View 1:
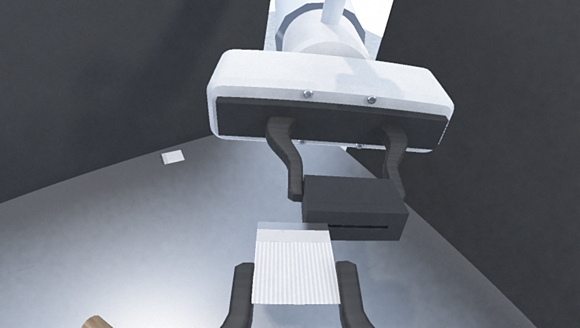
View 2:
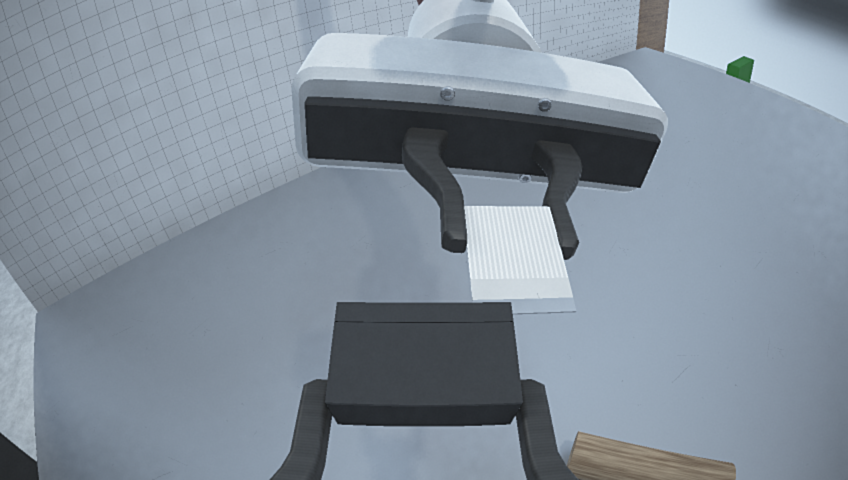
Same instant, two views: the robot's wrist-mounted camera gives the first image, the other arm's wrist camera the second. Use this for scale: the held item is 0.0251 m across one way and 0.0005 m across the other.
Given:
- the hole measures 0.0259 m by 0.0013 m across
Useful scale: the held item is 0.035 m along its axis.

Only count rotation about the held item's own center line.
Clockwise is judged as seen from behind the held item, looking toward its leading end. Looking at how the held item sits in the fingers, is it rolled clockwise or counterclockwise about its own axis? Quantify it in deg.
4° clockwise
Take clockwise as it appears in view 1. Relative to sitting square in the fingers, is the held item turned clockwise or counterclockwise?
clockwise
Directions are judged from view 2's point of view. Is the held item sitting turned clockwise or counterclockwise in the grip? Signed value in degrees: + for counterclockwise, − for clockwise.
4
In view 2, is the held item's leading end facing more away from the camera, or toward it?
toward
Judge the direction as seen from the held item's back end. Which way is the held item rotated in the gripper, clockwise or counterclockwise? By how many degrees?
4° clockwise
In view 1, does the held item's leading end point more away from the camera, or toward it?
away
